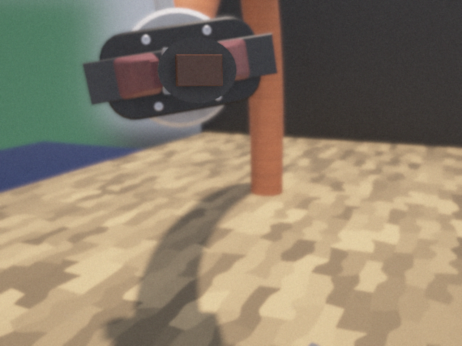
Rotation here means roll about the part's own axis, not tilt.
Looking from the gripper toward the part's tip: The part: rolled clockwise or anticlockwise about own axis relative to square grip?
Anticlockwise

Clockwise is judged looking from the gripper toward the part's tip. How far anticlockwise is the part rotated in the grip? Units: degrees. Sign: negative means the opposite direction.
9
